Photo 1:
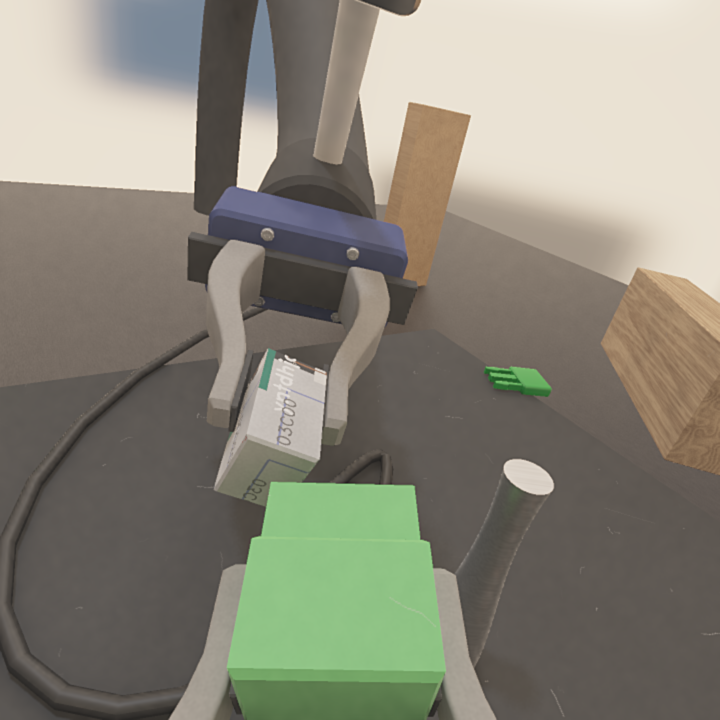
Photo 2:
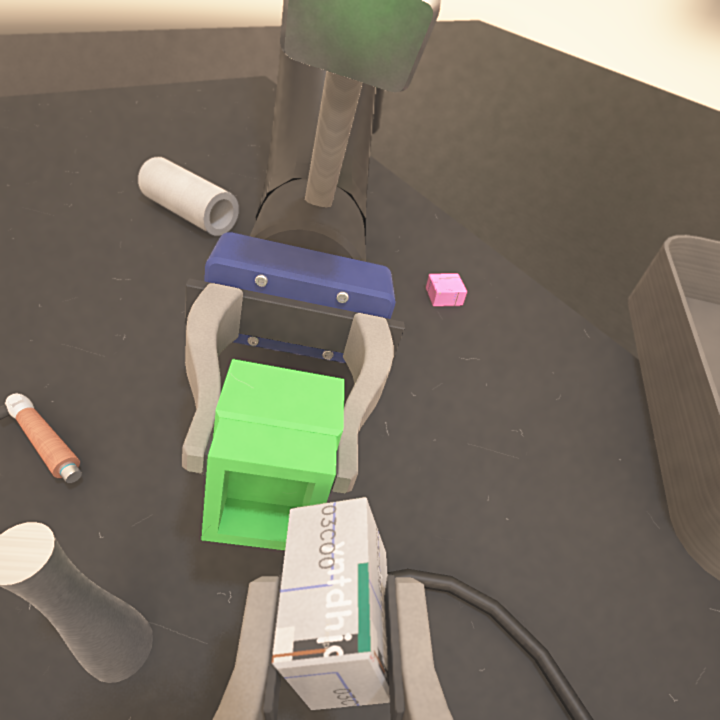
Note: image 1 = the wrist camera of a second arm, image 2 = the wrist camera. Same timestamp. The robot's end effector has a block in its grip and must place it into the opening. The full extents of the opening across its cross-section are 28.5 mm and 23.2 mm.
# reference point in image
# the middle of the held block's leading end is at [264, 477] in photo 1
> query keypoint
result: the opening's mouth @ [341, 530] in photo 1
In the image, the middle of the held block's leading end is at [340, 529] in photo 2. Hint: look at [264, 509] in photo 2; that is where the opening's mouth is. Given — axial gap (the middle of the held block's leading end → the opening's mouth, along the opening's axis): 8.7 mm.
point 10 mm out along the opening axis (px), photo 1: [342, 496]
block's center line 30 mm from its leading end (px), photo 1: [280, 395]
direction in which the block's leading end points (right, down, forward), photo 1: [0.00, 0.62, -0.79]
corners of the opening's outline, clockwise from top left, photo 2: [224, 470], [315, 483], [297, 543], [217, 533]
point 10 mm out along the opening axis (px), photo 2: [258, 543]
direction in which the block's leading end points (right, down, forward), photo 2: [-0.01, -0.60, 0.80]
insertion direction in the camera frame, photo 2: [-0.01, -0.60, 0.80]
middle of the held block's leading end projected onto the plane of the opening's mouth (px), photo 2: [341, 500]
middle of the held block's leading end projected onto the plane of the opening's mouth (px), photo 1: [258, 507]
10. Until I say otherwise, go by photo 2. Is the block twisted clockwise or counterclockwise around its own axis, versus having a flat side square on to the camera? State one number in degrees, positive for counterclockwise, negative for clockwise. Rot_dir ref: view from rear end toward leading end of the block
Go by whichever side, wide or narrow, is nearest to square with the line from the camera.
+15
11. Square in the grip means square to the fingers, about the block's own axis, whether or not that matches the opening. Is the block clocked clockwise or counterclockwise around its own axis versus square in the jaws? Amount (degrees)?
counterclockwise, 15 deg
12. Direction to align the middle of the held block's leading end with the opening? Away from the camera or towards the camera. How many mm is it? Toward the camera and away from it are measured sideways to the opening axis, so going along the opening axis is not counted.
away, 6.6 mm
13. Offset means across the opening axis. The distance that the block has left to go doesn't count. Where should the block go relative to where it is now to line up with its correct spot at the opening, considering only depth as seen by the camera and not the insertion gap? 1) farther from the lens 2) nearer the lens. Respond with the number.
1
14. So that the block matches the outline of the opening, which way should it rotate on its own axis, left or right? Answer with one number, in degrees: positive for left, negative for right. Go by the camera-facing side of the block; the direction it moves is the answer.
-27
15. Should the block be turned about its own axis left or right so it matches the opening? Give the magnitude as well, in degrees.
right, 27 deg
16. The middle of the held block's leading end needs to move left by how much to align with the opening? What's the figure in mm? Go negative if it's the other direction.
+20.4
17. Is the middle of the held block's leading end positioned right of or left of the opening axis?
right
